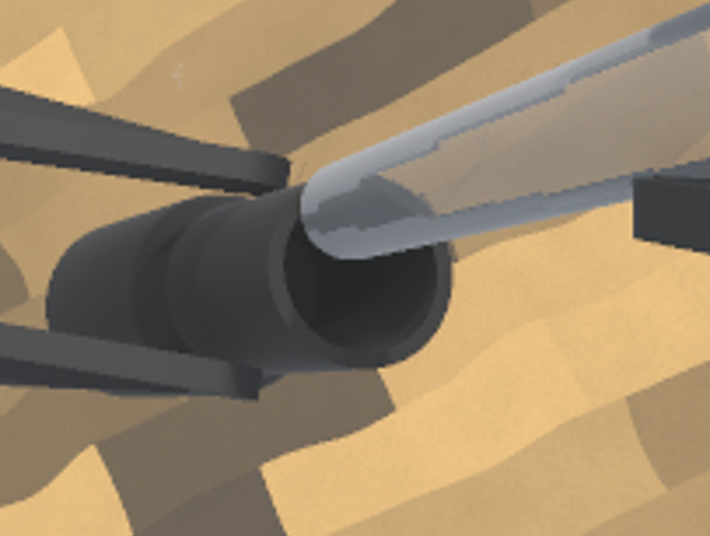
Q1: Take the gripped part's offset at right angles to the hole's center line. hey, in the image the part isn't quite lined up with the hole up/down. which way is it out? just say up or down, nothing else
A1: up

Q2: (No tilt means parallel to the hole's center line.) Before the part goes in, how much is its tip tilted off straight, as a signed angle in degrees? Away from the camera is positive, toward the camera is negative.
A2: +11°

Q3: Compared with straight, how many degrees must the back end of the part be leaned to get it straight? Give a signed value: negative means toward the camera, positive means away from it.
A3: +11°
